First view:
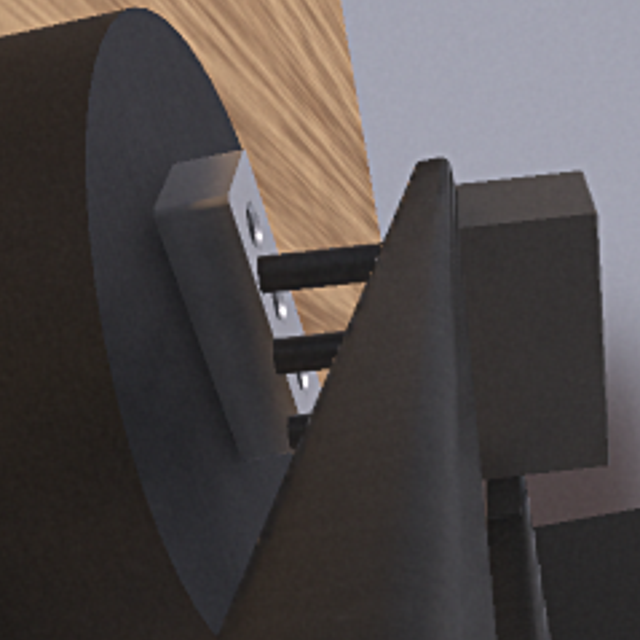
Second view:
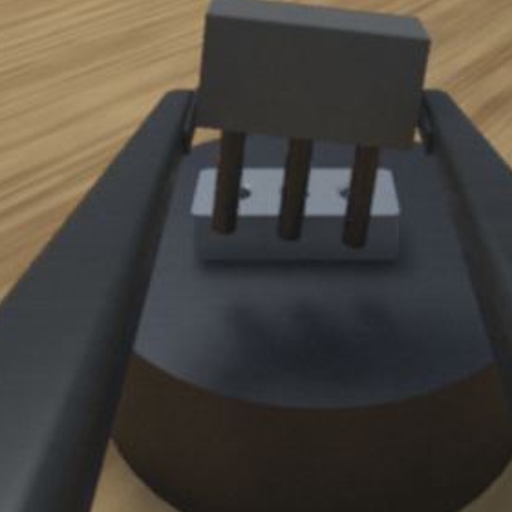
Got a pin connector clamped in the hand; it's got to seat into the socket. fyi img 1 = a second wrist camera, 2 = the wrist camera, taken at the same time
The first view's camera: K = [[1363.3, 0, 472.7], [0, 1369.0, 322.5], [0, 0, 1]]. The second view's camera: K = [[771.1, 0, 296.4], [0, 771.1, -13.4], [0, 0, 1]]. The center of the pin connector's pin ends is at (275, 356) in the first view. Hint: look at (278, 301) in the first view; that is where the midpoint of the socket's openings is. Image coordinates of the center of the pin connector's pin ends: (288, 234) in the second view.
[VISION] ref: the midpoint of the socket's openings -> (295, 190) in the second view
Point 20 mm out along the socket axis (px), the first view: (416, 274)
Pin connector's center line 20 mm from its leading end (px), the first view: (428, 339)
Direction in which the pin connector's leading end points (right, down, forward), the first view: [-0.99, 0.11, -0.01]
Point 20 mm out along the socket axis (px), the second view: (295, 102)
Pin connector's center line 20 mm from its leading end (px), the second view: (302, 134)
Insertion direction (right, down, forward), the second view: [0.00, 0.96, 0.29]
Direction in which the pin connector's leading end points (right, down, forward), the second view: [-0.12, 0.96, 0.24]
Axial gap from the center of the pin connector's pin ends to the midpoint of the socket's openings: 1.9 mm
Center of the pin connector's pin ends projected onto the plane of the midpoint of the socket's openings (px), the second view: (288, 243)
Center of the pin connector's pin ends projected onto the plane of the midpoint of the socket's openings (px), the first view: (261, 359)
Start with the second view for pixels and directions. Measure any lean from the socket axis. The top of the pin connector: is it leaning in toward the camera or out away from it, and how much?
Out away from the camera, 3 degrees
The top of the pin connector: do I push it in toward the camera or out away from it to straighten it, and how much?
In toward the camera, 3 degrees
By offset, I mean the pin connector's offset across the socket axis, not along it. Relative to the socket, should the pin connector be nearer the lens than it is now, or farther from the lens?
Farther
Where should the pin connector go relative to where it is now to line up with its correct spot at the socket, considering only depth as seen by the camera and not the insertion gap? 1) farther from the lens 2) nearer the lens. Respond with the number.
1
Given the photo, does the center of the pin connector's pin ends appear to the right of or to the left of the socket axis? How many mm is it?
1.3 mm left
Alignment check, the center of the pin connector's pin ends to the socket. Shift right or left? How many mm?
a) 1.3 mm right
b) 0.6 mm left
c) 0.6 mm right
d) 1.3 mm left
a
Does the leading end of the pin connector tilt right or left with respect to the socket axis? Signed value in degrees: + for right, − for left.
-7
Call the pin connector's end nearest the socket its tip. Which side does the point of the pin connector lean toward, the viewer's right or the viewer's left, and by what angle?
The viewer's left, 7°
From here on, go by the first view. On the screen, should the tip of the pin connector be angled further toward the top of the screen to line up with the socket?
No
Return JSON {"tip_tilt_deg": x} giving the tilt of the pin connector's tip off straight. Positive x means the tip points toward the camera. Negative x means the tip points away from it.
{"tip_tilt_deg": 6}
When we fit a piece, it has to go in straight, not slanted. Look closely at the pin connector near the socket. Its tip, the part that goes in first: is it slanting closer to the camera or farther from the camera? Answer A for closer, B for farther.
A
